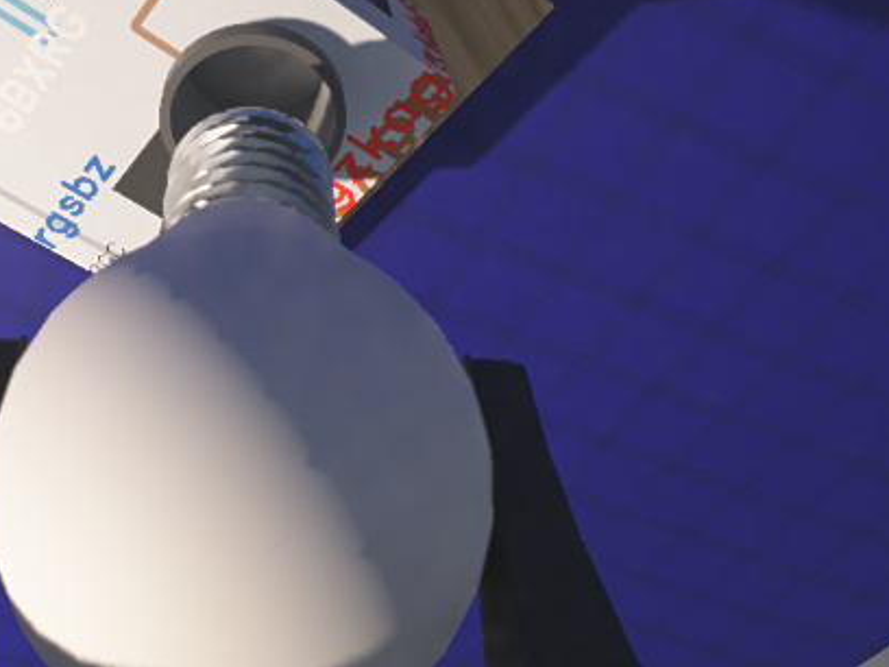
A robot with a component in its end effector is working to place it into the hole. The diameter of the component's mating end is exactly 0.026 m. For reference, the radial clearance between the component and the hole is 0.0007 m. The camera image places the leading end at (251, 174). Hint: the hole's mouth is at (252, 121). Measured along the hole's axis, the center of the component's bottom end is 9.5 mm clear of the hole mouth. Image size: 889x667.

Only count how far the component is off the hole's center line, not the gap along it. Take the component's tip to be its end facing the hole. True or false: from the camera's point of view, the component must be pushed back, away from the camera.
False
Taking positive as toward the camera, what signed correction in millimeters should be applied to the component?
+4.3 mm
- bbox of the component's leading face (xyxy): [177, 109, 325, 234]
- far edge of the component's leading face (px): (248, 234)
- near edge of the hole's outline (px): (255, 45)
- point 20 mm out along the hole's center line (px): (249, 188)
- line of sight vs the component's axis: 33 deg
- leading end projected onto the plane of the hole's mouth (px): (252, 143)
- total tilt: 0 deg
